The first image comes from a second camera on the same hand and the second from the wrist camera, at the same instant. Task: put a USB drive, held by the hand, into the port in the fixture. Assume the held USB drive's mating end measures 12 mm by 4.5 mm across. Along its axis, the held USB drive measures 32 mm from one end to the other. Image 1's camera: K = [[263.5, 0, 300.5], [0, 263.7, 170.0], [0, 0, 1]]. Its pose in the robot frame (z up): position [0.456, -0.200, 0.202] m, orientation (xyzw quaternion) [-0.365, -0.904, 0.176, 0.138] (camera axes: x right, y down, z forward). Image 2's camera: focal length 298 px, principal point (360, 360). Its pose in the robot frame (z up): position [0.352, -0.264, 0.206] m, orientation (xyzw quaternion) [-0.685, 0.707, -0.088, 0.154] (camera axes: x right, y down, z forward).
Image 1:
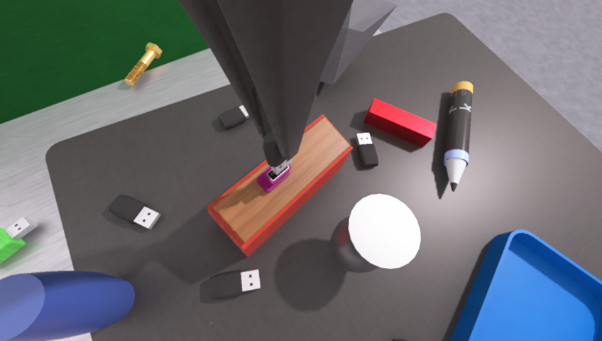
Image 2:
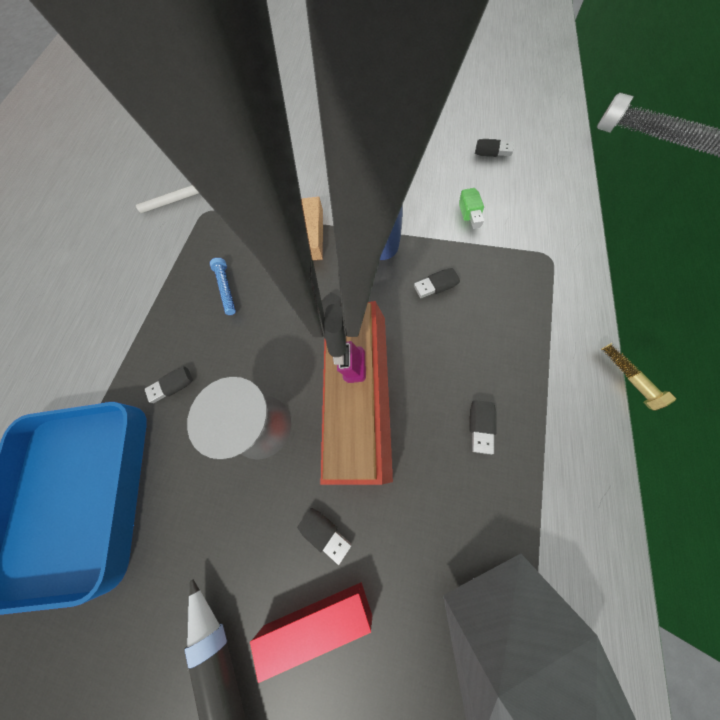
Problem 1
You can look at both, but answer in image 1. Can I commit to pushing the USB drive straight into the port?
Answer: No. Swing the USB drive's tail end 16° right and 9° down in the image, pivoting on its leading end. Move the USB drive 0.9 mm left and 1.0 mm down in the image. Then slide it straight in.
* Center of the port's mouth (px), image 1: (278, 170)
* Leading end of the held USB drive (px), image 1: (282, 165)
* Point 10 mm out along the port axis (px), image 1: (281, 165)
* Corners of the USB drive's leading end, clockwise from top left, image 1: (271, 170), (287, 156), (292, 161), (277, 175)
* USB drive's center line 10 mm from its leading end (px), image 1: (280, 157)
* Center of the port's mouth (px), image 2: (344, 355)
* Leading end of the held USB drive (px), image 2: (339, 353)
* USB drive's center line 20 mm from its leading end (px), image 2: (336, 333)
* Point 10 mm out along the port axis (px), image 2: (337, 349)
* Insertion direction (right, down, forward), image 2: [0.32, 0.32, 0.89]
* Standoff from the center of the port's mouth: 7.2 mm
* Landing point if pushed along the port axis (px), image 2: (344, 358)
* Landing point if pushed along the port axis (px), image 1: (279, 169)
